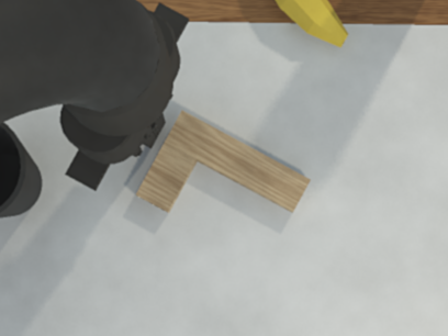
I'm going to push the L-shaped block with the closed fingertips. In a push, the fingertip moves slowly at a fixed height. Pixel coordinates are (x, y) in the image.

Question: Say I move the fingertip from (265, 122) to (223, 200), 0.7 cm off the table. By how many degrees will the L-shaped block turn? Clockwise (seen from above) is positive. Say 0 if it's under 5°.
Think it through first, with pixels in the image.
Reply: In the image, it goes mostly down.
The center of mass is at (217, 166).
The push's line passes right of the center of mass.
Pushing down, right of the center of mass, turns it clockwise.
Answer: 30
